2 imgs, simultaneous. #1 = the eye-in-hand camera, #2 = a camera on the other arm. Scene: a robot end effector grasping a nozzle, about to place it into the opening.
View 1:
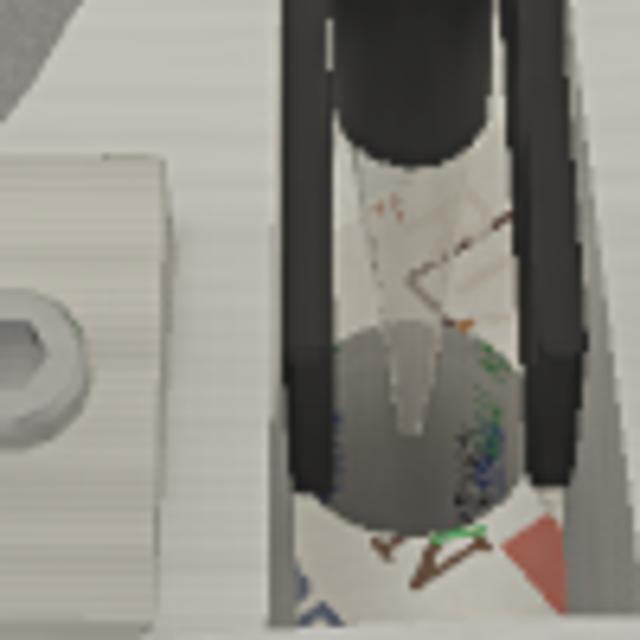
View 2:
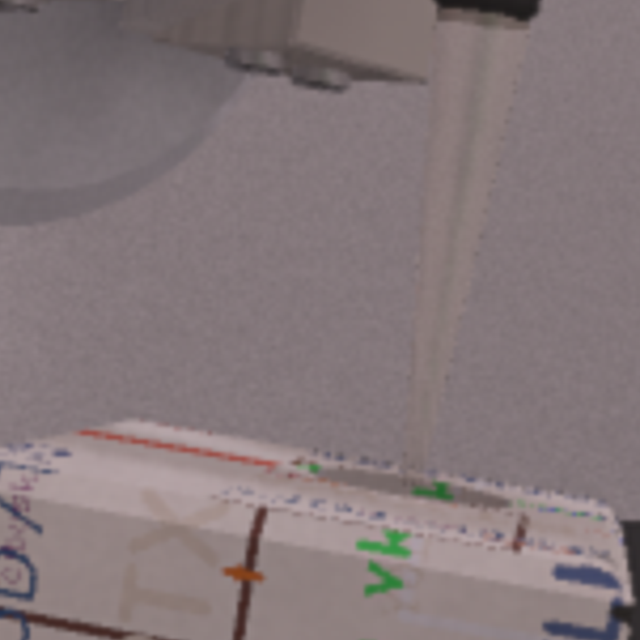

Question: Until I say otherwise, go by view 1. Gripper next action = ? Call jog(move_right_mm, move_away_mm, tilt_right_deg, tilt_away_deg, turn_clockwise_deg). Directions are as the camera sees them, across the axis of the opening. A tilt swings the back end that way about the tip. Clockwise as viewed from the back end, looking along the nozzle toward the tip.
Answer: jog(0.0, 0.0, 0, 0, 0)
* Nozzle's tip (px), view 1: [411, 425]
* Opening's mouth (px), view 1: [411, 426]
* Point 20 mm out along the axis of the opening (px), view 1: [411, 238]
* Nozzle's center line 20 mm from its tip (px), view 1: [411, 237]
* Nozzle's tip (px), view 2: [410, 484]
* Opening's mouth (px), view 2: [410, 486]
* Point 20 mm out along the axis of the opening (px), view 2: [458, 184]
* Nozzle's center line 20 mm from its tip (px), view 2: [458, 181]
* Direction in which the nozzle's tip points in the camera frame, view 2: [-0.15, 0.98, 0.12]
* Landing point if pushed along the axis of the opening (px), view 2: [410, 486]
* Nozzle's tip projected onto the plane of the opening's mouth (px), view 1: [411, 426]
